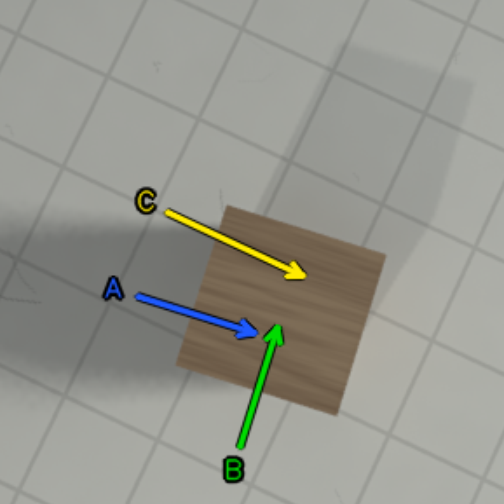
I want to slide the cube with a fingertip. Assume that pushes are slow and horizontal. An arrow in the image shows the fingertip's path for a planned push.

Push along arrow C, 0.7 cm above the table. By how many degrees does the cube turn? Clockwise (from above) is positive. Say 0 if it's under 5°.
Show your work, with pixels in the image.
The push goes from [167, 212] to [302, 275].
In the image, it goes mostly right.
The center of mass is at [285, 307].
The push's line passes above the center of mass.
Pushing right, above the center of mass, turns it clockwise.
Answer: 23
